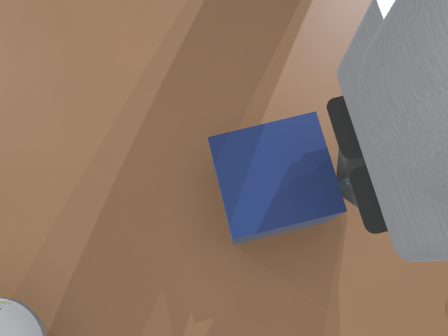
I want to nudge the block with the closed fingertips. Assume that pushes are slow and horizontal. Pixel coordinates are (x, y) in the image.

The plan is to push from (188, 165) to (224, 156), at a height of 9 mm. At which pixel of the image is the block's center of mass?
(271, 183)

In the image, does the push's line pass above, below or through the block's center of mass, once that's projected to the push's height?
Above it

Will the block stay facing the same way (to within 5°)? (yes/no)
no
